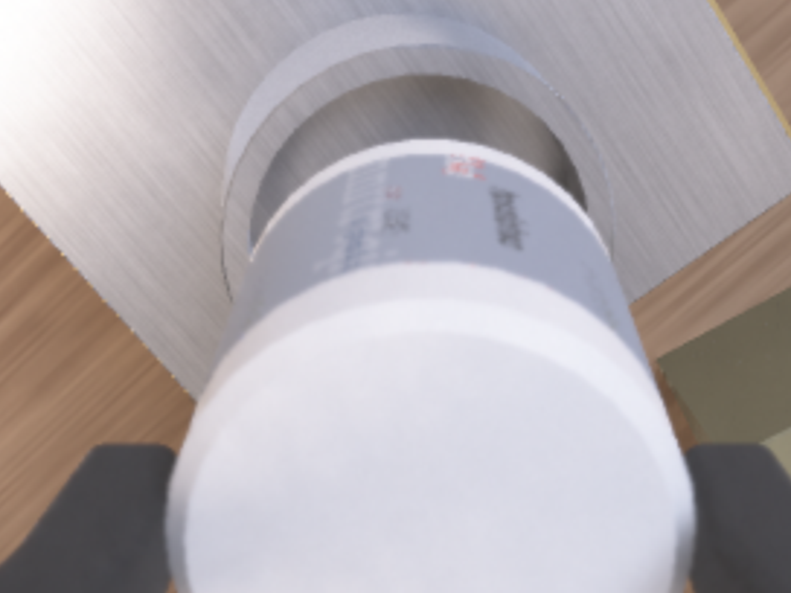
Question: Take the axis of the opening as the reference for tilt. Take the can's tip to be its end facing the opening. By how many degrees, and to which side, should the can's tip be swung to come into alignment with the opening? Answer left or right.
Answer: 6.8 degrees, left
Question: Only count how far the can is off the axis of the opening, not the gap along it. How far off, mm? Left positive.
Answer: 2 mm
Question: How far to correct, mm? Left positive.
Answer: -2 mm
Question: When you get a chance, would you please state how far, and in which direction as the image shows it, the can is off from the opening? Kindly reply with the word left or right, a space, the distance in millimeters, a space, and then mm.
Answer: left 2 mm
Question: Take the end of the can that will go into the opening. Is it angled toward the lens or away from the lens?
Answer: Away from the lens
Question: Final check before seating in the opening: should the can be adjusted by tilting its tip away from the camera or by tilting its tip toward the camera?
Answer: It should be adjusted by tilting its tip 2.2° toward the camera.
